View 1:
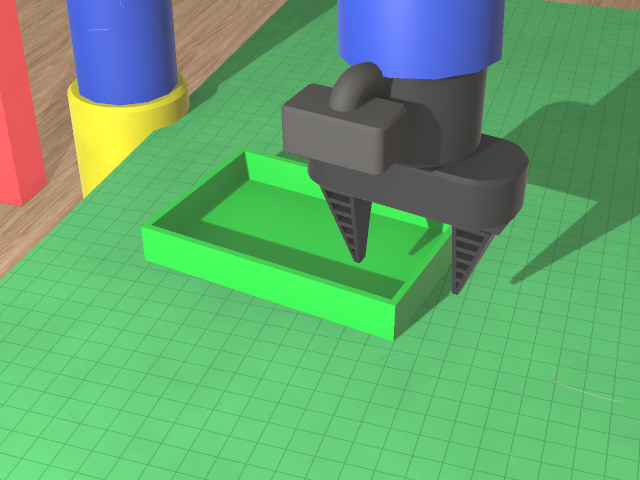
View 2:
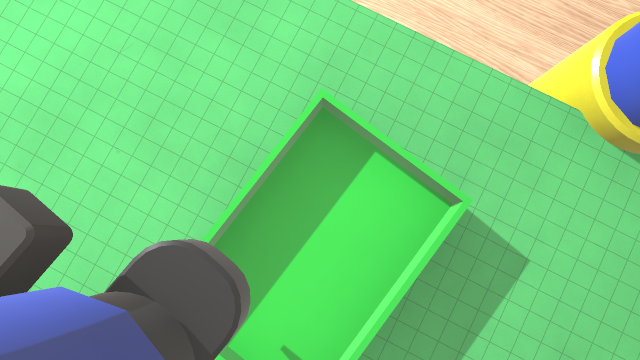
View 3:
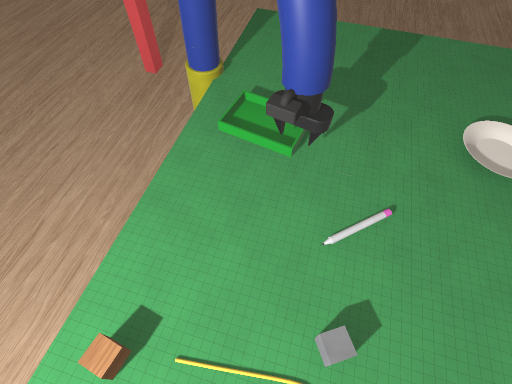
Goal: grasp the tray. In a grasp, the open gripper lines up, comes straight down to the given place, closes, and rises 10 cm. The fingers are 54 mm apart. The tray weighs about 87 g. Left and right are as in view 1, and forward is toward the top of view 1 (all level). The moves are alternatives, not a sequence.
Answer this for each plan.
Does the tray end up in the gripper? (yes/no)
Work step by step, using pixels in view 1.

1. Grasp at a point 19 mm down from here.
Open fingertips: (361, 288) and (451, 319)
Their height above the table: 8 mm
Way in: clear.
The fingers overlap it by 15 mm from their tips.
Width at the pads: 4 mm
Once gripped, the pads press on it head-on.
Weight: about 87 g
Center of mass: (309, 240), 85 mm horizontally from the middle of where it's gripped
The pads can hold that.
Answer: yes

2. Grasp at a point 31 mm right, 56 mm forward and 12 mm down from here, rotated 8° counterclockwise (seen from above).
Open fingertips: (408, 226) and (498, 245)
Their height above the table: 15 mm
Way in: clear.
The fingers overlap it by 8 mm from their tips.
Width at the pads: 4 mm
Once gripped, the pads press on it head-on.
Weight: about 87 g
Center of mass: (309, 240), 85 mm horizontally from the middle of where it's gripped
The pads can hold that.
Answer: yes

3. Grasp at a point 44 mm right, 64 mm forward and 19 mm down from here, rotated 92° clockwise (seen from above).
Open fingertips: (451, 261) and (490, 219)
Their height above the table: 8 mm
Way in: a finger hits the tray at (448, 237).
Answer: no

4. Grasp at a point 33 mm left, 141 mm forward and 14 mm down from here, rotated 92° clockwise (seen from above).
Open fingertips: (317, 186) and (360, 152)
Their height above the table: 13 mm
Way in: clear.
The fingers overlap it by 11 mm from their tips.
Width at the pads: 3 mm
Once gripped, the pads press on it head-on.
Weight: about 87 g
Center of mass: (309, 240), 57 mm horizontally from the middle of where it's gripped
The pads can hold that.
Answer: yes

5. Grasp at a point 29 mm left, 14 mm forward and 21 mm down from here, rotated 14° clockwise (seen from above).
Open fingertips: (315, 271) and (387, 312)
Their height above the table: 6 mm
Way in: a finger hits the tray at (401, 286).
Answer: no
